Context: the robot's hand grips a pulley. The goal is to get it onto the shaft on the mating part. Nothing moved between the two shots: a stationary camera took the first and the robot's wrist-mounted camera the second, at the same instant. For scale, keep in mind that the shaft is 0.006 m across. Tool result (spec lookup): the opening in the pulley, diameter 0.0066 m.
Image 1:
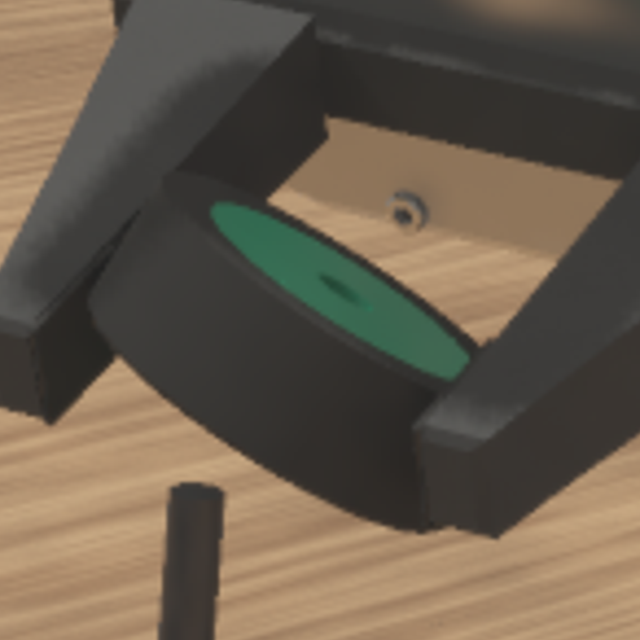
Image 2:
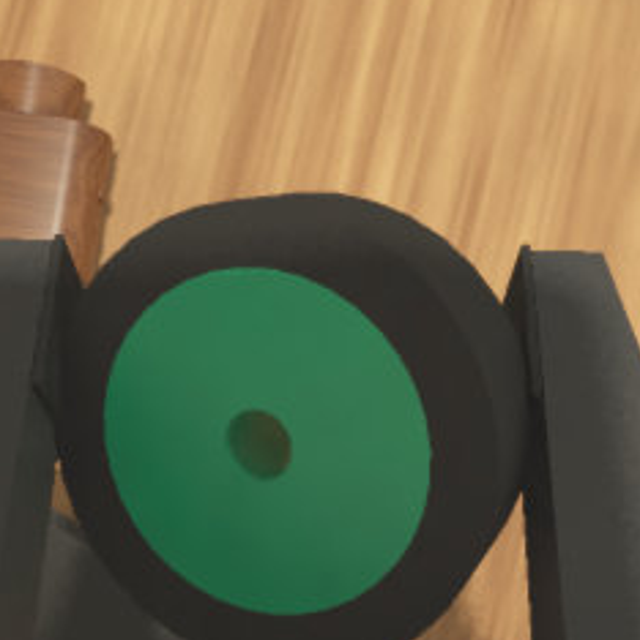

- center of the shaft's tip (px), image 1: [197, 491]
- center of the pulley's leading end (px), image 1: [267, 415]
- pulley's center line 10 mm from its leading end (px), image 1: [319, 333]
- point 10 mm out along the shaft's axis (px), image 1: [204, 398]
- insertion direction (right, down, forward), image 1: [-0.08, 0.91, 0.41]
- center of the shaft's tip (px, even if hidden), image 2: [386, 405]
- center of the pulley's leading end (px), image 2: [321, 406]
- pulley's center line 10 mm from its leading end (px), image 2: [281, 431]
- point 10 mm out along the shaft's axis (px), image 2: [393, 403]
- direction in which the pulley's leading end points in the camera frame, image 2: [0.36, -0.19, 0.91]
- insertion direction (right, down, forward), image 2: [-0.02, 0.07, 1.00]
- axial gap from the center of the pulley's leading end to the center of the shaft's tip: 10 mm
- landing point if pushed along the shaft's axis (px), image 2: [321, 408]
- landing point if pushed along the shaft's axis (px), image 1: [259, 506]
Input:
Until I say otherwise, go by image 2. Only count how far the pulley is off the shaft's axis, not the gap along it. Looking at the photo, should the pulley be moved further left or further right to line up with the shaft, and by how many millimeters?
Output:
Further right, 7 mm
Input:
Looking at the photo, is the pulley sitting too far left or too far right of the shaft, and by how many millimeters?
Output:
Too far left, 7 mm
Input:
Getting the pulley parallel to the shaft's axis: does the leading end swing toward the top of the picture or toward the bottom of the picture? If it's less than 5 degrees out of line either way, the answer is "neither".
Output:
down
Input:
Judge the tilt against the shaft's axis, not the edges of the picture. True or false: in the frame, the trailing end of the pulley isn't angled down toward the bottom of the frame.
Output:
False
